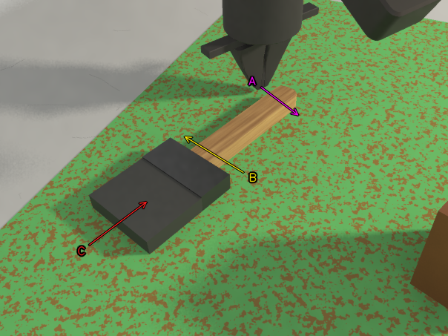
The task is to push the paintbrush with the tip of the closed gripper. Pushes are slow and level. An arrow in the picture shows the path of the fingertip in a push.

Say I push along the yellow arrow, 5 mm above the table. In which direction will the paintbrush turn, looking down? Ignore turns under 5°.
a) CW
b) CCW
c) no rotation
b
